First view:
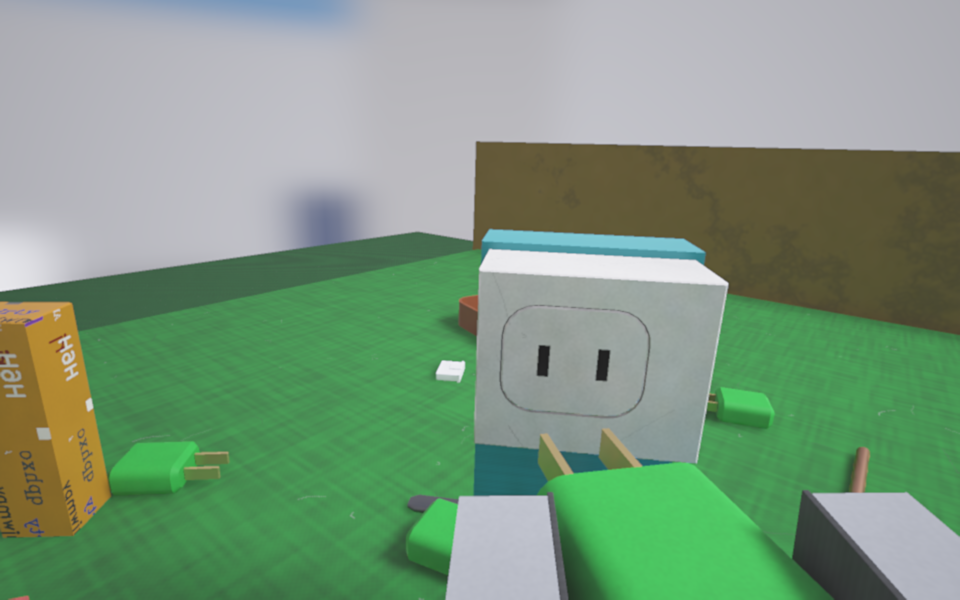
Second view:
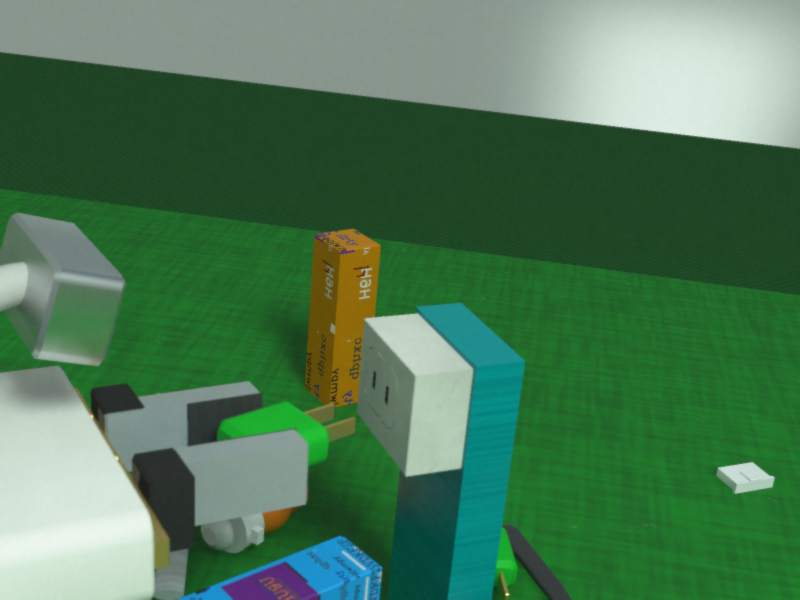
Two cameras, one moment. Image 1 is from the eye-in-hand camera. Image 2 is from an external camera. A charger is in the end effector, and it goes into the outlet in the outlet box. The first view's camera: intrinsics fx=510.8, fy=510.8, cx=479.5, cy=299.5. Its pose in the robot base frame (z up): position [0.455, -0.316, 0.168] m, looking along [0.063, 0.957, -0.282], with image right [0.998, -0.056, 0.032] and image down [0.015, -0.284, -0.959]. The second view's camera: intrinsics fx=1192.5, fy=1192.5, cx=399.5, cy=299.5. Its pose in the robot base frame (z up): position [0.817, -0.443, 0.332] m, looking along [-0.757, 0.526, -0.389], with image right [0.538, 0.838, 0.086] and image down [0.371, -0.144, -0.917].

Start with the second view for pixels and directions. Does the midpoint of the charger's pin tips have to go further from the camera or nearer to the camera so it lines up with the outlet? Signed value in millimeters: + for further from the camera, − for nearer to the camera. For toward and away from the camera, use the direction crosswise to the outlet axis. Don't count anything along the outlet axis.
-5.5

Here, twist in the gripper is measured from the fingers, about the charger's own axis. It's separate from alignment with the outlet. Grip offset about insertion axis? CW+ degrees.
+5°

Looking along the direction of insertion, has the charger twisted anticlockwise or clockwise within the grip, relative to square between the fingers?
clockwise

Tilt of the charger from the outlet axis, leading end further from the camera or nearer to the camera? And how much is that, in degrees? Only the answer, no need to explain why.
Further, 17°
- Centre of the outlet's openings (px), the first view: (572, 363)
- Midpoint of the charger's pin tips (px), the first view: (572, 444)
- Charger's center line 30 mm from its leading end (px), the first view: (654, 559)
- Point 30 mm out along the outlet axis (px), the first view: (584, 437)
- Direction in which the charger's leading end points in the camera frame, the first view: [-0.21, -0.28, 0.94]
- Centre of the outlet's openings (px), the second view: (380, 387)
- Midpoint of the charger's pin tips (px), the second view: (343, 417)
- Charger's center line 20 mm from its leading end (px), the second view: (301, 431)
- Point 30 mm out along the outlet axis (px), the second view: (305, 396)
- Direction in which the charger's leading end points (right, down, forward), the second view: [0.74, -0.19, 0.64]
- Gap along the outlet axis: 14.1 mm
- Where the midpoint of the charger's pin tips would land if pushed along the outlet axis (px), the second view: (378, 413)
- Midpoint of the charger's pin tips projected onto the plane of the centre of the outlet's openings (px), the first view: (569, 409)

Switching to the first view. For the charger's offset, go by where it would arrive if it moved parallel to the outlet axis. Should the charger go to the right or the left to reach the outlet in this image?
The right

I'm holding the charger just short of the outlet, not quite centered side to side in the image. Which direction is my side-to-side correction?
Rightward.
